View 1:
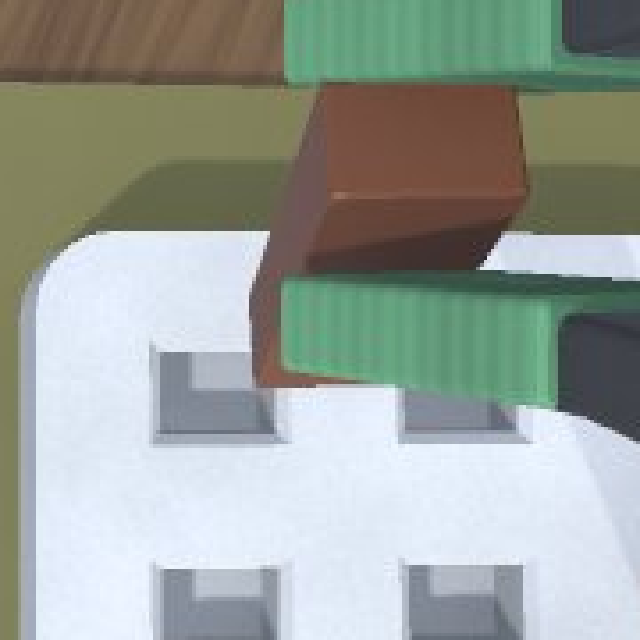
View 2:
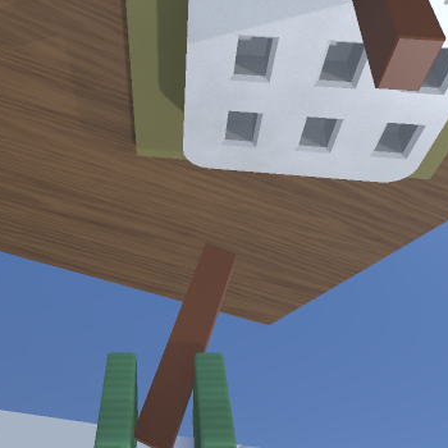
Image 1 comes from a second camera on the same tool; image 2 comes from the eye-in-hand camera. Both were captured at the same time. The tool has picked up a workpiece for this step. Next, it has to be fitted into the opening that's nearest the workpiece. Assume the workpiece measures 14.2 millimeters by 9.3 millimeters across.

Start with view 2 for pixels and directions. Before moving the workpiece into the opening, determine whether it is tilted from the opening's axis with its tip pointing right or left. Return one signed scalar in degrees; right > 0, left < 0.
17

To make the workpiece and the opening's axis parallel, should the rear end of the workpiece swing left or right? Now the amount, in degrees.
17° right

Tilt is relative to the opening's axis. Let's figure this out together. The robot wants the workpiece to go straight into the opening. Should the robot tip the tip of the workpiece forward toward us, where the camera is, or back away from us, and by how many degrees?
Back away from us, 5 degrees.

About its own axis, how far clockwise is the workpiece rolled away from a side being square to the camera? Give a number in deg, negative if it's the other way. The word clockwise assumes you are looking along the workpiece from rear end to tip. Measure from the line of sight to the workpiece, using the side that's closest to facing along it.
-4

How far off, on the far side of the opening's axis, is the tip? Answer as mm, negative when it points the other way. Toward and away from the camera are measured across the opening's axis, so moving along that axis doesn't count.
0

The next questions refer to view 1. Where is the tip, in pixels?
(321, 342)

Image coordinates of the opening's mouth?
(220, 392)

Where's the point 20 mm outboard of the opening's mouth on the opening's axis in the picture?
(255, 396)

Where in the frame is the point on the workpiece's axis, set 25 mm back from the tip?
(363, 258)

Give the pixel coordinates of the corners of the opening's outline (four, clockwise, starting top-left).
(161, 351), (277, 352), (279, 433), (162, 433)

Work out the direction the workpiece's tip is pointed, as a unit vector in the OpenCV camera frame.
[0.01, 0.39, 0.92]

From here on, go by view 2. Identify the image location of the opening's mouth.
(240, 129)

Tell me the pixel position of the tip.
(219, 257)

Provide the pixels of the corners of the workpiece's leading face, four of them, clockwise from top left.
(205, 242), (236, 253), (232, 271), (203, 261)

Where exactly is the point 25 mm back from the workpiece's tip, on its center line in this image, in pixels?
(190, 339)

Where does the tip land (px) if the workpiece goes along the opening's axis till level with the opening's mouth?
(224, 129)

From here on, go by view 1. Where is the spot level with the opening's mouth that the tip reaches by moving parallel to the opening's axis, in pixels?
(215, 345)
